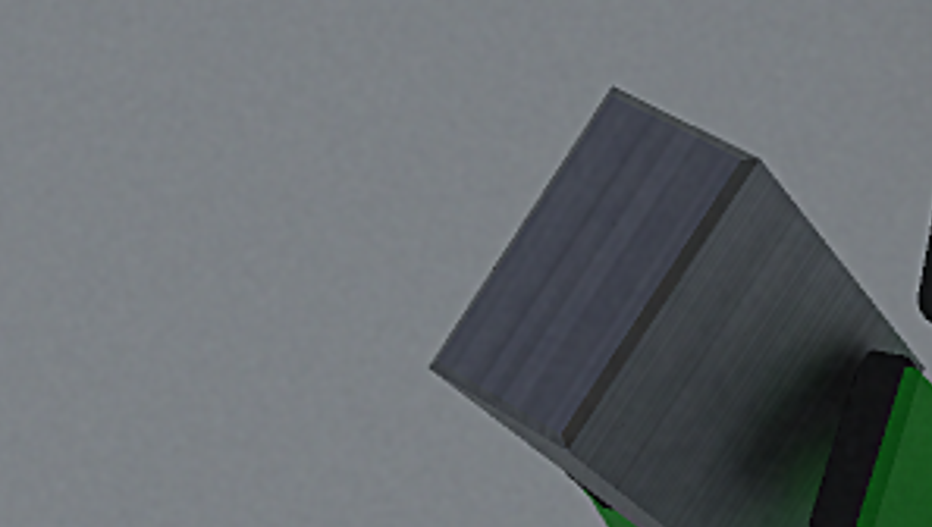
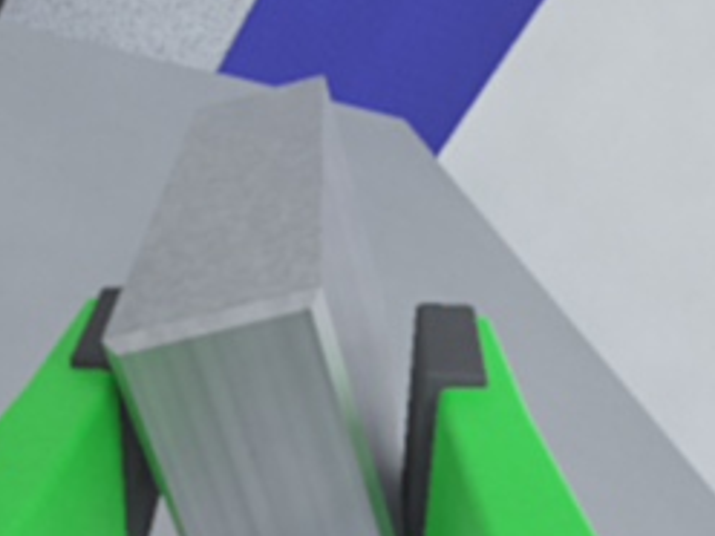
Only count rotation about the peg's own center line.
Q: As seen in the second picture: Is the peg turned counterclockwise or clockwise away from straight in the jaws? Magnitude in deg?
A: 17° counterclockwise

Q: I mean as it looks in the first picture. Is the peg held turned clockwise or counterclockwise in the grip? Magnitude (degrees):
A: 17° clockwise
